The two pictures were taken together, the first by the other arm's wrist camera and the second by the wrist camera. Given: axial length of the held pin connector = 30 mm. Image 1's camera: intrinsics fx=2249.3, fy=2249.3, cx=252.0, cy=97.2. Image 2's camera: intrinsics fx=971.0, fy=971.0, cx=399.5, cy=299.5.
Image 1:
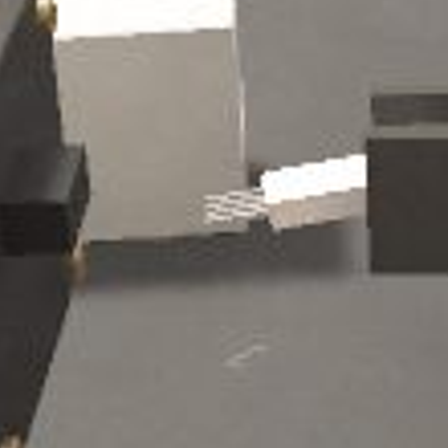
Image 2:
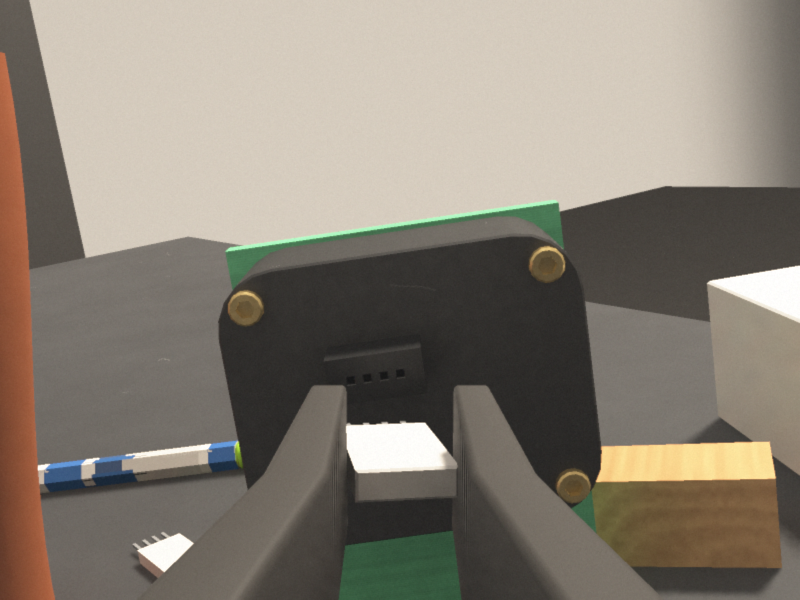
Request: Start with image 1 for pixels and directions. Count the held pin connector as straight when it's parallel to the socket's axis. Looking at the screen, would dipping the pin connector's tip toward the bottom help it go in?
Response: No
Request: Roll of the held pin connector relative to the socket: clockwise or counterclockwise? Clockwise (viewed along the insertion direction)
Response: clockwise
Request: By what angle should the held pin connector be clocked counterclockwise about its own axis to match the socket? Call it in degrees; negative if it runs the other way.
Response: 8
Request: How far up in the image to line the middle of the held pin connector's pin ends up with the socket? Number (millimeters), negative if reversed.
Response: 2.0
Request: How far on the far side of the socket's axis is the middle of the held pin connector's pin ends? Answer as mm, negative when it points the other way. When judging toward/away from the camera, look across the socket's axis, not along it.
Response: 1.0
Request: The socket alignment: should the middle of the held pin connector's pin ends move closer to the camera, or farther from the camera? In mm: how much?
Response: closer, 1.0 mm
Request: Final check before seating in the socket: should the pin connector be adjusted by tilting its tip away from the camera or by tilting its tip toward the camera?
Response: It should be adjusted by tilting its tip 5° away from the camera.
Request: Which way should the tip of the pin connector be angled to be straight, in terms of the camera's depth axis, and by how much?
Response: Away from the camera, 5°
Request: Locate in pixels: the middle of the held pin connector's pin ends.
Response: (205, 213)
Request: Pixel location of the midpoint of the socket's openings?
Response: (78, 198)
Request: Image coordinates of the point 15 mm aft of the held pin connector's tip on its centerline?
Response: (326, 190)
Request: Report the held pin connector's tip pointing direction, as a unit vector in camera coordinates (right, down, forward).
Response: [-0.98, 0.18, 0.01]
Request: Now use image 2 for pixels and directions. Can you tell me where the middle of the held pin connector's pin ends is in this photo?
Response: (375, 425)
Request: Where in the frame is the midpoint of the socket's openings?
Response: (375, 377)
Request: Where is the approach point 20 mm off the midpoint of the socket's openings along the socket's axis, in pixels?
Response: (371, 420)
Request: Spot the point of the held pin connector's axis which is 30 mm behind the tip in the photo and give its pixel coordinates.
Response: (407, 483)
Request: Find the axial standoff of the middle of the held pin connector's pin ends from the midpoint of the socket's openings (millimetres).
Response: 15.6 mm
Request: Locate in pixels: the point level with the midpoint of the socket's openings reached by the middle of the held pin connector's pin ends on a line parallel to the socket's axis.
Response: (377, 391)
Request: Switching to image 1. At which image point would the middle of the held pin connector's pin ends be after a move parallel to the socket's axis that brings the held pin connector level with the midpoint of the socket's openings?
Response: (80, 214)
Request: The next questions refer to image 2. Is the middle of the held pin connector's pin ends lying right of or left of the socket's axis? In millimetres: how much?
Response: right, 0.5 mm
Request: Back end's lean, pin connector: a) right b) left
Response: a
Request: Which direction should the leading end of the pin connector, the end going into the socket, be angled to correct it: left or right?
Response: right
